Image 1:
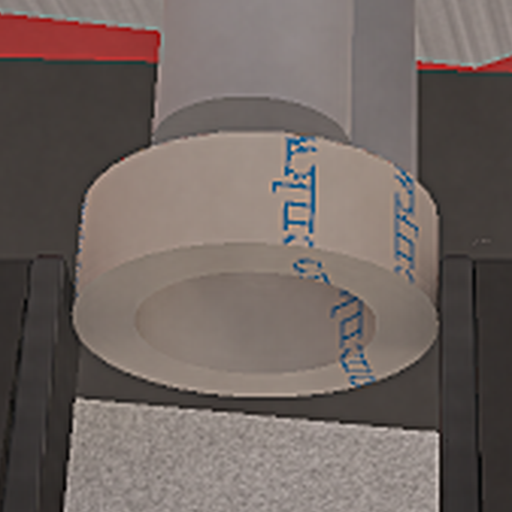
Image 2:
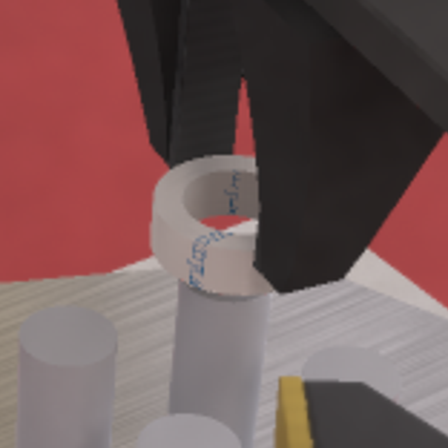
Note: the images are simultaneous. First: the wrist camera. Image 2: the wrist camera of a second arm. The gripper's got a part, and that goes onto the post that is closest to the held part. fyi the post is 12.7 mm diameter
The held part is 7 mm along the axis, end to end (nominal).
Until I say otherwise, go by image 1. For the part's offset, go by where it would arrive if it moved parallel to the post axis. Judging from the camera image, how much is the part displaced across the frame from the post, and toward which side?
0.8 mm toward the right

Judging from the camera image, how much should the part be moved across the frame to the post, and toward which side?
0.8 mm toward the left
